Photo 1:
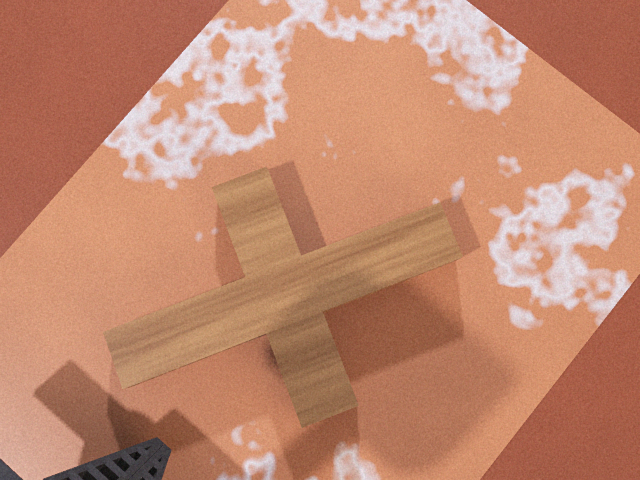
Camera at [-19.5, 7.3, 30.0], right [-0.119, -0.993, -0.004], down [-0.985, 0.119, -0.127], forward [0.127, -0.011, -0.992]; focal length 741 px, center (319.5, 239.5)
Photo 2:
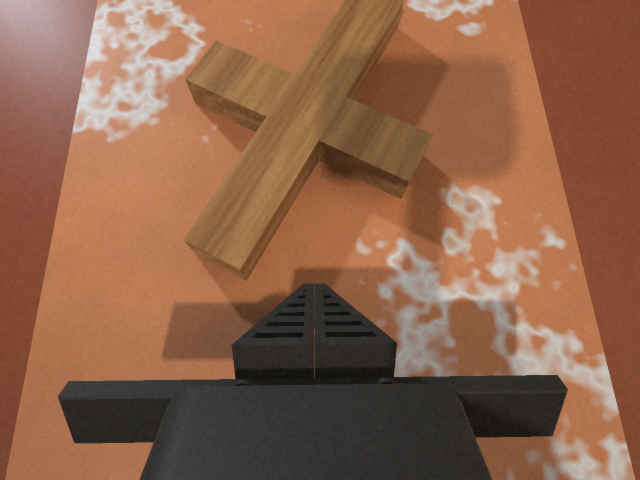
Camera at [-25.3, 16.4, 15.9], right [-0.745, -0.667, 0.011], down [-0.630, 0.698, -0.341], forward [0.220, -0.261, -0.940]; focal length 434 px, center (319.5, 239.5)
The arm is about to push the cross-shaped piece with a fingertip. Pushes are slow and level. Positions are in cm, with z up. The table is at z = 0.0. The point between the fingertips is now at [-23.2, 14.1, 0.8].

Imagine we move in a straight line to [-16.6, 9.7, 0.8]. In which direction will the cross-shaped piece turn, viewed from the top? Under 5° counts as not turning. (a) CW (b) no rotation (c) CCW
a

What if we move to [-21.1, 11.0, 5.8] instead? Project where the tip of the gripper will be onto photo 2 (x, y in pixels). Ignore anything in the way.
[334, 131]

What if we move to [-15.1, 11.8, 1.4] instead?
[201, 119]
